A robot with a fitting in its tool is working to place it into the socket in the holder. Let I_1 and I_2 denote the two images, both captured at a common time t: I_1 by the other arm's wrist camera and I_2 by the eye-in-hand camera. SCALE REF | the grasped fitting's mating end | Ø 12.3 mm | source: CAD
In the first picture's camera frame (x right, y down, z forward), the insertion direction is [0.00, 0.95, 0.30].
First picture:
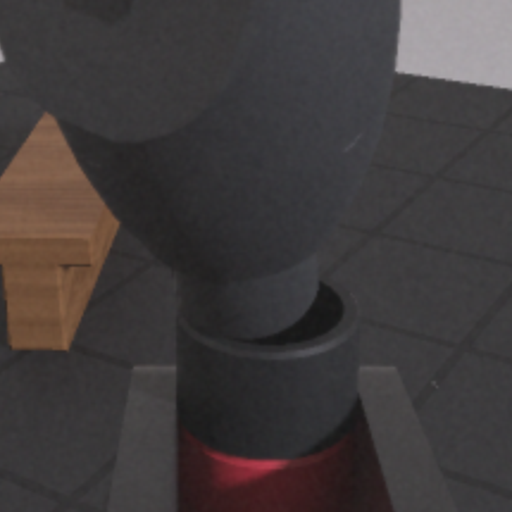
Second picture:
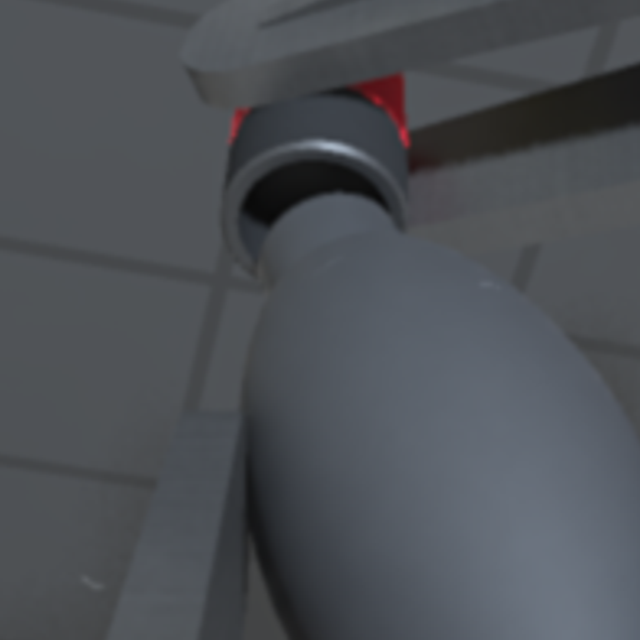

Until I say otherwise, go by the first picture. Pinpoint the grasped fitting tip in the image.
[247, 287]
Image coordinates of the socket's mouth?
[268, 305]
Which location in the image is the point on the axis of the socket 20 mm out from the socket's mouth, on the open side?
[272, 87]
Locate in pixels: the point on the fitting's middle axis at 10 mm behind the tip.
[236, 200]
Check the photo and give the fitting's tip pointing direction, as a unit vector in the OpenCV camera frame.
[0.11, 0.83, 0.55]
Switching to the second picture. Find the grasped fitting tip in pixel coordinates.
[326, 252]
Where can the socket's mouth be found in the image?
[314, 223]
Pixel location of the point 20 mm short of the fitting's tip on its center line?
[401, 407]
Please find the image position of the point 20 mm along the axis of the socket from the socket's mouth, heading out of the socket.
[305, 381]
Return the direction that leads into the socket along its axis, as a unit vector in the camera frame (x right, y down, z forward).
[0.00, -0.44, 0.90]
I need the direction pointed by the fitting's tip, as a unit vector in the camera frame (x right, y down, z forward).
[-0.30, -0.42, 0.86]
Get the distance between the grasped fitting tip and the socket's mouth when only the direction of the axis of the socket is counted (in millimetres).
1.9
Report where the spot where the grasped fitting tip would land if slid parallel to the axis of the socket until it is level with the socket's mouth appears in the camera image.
[327, 238]
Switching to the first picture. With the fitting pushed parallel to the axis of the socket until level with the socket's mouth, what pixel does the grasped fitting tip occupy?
[247, 307]
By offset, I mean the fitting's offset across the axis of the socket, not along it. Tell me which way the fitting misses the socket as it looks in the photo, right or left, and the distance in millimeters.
Left, 1.8 millimeters
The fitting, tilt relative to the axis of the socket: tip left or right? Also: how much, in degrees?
5° right
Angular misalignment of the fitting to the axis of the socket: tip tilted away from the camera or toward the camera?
away
